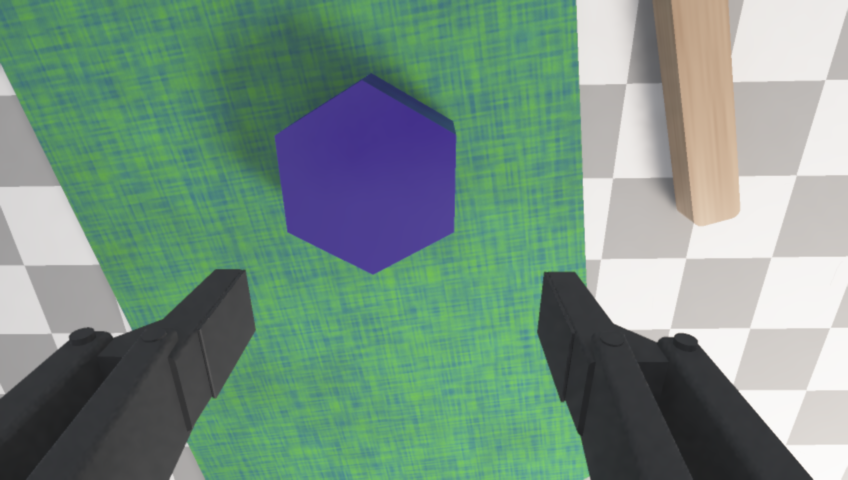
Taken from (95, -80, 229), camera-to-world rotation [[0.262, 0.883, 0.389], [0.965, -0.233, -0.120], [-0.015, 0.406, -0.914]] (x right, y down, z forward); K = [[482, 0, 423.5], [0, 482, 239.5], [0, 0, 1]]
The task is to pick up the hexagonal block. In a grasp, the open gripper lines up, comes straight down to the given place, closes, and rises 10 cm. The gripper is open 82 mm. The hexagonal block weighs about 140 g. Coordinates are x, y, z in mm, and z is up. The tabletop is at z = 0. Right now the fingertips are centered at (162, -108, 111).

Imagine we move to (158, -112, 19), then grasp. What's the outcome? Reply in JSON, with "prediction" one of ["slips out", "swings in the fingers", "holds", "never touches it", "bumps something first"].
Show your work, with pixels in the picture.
Open fingertips: (309, 189) and (489, 190)
Their height above the table: 19 mm
Way in: a finger hits the hexagonal block at (300, 176).
Answer: {"prediction": "bumps something first"}

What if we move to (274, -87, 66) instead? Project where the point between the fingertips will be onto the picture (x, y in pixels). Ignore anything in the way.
(517, 445)
